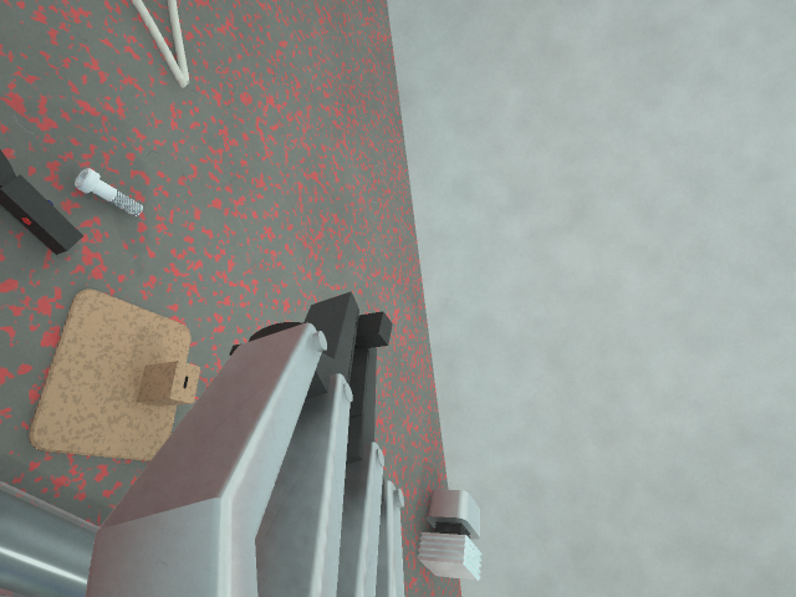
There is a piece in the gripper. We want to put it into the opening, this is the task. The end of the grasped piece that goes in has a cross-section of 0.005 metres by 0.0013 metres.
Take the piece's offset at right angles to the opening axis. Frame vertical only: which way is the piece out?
Toward the top

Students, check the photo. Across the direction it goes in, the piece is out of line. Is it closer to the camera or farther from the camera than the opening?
Farther

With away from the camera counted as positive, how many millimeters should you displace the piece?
-4.0 mm

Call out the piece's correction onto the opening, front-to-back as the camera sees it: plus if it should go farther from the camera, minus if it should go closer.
-4.0 mm
